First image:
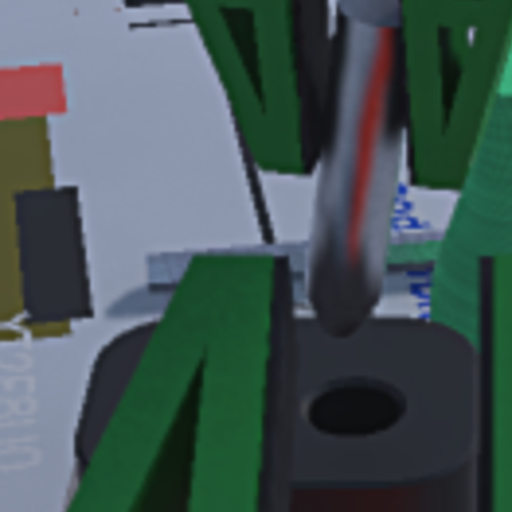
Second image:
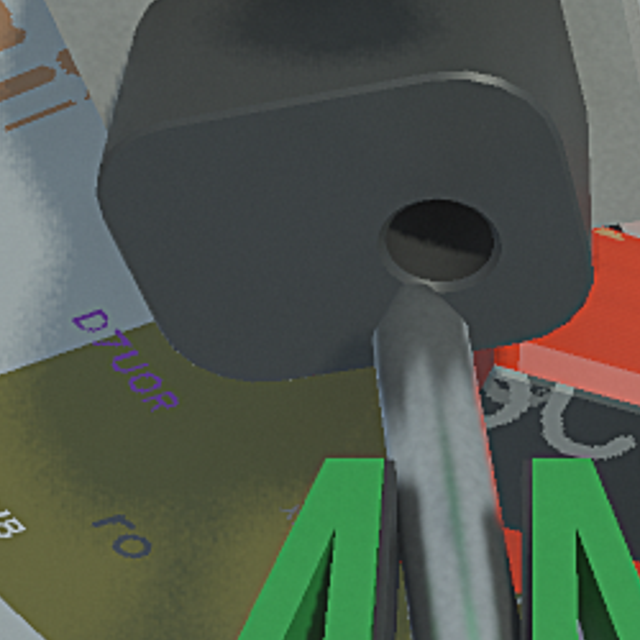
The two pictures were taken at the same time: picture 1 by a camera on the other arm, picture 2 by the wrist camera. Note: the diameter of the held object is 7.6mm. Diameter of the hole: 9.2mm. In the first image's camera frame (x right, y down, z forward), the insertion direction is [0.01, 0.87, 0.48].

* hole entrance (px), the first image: [353, 406]
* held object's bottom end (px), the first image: [338, 326]
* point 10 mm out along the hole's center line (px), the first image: [350, 320]
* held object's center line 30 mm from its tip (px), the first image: [371, 67]
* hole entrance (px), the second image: [439, 246]
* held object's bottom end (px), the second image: [414, 297]
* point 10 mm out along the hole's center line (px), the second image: [435, 328]
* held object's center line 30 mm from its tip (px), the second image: [461, 602]
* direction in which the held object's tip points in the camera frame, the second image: [-0.15, -0.75, 0.65]
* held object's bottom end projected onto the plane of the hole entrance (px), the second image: [418, 232]
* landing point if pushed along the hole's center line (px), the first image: [341, 395]
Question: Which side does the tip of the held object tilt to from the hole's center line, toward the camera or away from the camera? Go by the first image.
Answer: away
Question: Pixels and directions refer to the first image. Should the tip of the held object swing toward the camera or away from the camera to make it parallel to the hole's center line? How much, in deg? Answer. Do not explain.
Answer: toward, 5.5 degrees
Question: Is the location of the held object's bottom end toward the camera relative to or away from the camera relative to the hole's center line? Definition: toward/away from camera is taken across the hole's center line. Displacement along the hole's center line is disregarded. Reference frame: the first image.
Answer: away
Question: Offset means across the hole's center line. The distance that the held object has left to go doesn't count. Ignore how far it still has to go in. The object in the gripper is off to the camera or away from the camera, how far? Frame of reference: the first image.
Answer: Away from the camera, 2 mm.
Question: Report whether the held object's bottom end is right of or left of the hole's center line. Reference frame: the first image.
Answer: left
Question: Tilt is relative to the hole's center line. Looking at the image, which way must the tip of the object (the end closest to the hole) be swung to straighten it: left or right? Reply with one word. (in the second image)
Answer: right
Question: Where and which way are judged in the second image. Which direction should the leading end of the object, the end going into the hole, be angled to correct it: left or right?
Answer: right
